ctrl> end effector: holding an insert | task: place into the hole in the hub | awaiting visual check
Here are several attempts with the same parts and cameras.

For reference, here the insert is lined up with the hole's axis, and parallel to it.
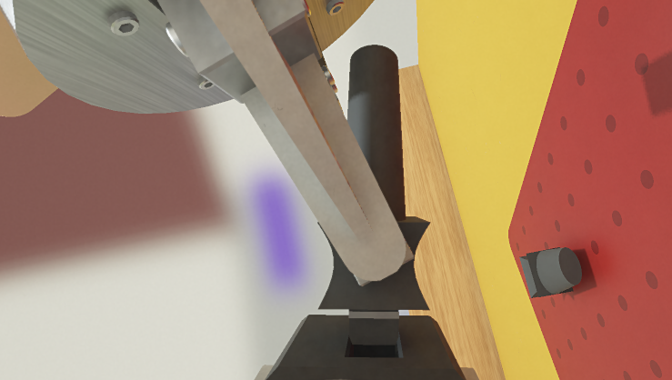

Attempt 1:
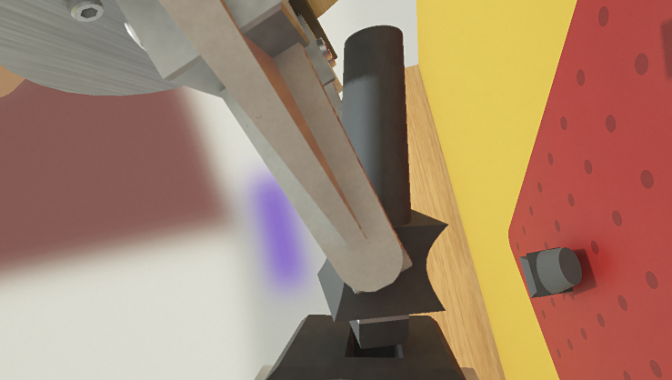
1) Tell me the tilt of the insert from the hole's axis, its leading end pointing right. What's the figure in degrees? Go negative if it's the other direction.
0

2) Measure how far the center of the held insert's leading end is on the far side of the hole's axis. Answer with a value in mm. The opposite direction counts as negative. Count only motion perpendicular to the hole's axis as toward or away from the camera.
-2.0

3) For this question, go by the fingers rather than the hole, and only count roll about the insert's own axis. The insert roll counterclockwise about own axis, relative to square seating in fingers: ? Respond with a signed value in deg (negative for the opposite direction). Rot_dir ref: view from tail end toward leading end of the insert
17
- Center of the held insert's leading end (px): [373, 329]
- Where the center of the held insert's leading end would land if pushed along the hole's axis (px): [373, 342]

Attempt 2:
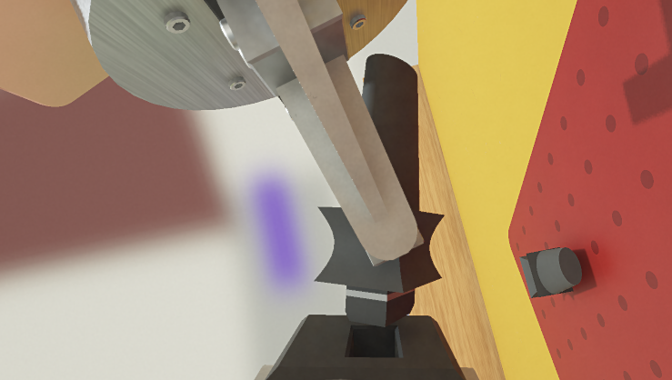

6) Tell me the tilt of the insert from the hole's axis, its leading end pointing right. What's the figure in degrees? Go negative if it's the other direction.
-3

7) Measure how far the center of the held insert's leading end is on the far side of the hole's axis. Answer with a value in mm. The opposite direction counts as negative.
6.0

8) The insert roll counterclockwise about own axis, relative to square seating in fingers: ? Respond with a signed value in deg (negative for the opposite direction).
-25
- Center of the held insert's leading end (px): [381, 316]
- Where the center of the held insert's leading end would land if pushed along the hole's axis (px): [381, 330]

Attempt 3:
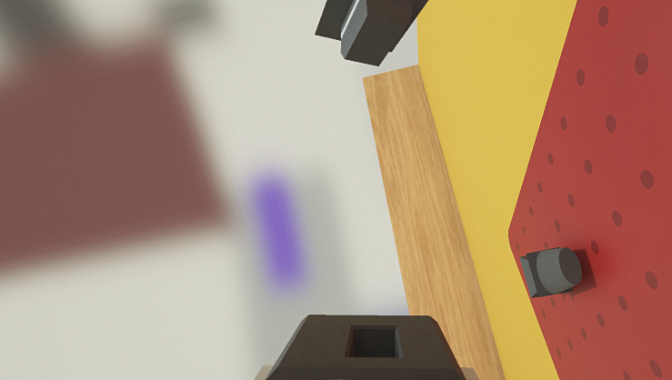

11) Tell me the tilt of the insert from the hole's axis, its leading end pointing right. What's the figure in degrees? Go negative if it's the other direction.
0

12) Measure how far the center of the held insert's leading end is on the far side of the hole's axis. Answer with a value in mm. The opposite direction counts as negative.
2.0
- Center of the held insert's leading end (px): [373, 43]
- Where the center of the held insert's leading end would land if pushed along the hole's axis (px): [373, 336]

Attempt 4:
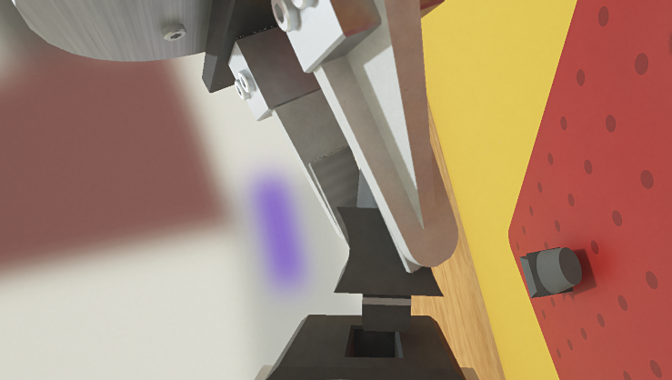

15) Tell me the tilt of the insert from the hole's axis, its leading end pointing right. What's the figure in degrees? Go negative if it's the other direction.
-2

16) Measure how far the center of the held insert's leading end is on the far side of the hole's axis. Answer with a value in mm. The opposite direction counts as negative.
1.2

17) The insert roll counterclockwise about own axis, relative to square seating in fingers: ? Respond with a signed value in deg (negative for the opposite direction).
-25
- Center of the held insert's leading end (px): [383, 320]
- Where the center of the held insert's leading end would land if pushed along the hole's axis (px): [383, 337]

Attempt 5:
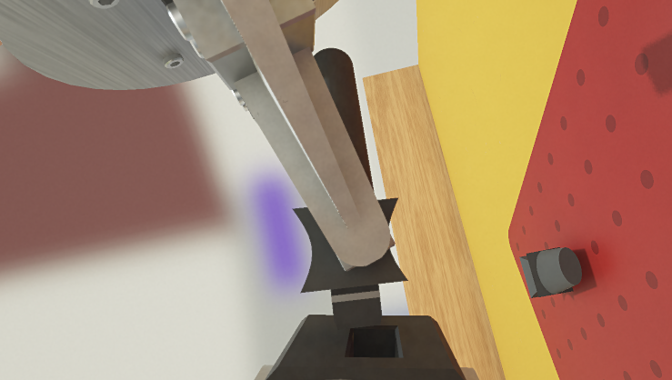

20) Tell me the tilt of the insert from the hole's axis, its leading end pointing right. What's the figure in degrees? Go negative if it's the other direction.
6

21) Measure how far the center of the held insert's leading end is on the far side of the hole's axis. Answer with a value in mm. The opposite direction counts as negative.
1.4

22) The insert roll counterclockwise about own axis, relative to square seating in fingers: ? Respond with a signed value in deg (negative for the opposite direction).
-5
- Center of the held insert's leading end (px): [358, 320]
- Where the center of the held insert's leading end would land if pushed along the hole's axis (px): [358, 337]
